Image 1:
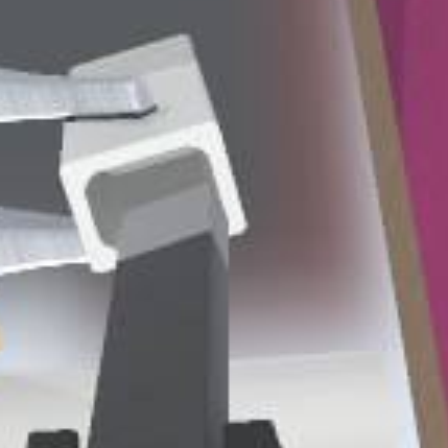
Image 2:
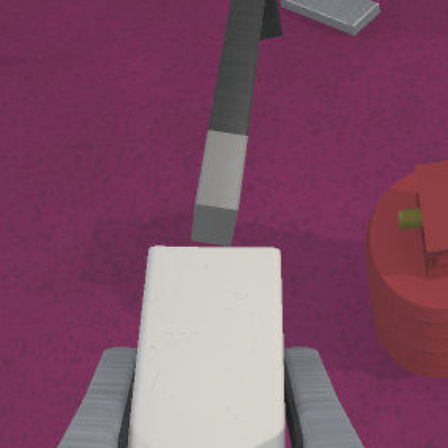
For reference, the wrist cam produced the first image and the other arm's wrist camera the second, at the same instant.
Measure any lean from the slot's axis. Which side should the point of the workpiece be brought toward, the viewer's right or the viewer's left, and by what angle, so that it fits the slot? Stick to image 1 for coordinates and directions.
The viewer's left, 6°

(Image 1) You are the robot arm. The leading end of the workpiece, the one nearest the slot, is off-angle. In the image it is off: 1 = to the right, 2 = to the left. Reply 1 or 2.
1

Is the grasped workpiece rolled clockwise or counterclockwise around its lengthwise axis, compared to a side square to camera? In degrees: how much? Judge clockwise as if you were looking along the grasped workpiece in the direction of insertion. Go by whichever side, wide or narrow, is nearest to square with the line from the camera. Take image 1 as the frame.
Counterclockwise, 26°

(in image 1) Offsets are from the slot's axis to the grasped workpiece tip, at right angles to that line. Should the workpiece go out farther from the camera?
Yes

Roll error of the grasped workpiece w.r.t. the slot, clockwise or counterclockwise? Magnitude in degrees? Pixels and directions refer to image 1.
Counterclockwise, 6°

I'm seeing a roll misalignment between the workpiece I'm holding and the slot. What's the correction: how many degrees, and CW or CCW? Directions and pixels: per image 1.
6° CW
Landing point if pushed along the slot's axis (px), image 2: [210, 300]
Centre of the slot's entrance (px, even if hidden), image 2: [216, 291]
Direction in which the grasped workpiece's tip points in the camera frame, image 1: [0.07, -0.50, 0.87]
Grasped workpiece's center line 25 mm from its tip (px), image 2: [229, 125]

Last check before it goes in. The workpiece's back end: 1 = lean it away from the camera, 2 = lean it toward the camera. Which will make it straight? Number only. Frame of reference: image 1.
2

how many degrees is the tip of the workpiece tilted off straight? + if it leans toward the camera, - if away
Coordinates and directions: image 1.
+7°
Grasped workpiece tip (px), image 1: [176, 218]

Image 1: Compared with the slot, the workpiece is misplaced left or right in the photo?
Right
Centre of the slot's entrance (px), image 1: [153, 198]
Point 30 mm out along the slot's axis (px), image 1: [161, 257]
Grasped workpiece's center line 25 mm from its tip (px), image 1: [170, 293]
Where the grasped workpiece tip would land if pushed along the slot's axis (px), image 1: [171, 187]
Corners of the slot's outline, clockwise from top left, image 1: [79, 177], [204, 140], [227, 220], [104, 255]
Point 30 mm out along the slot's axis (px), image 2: [220, 164]
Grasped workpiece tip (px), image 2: [213, 226]

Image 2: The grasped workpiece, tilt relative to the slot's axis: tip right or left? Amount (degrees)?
Left, 6°

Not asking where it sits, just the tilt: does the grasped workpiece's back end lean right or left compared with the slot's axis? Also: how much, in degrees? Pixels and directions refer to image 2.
Right, 6°
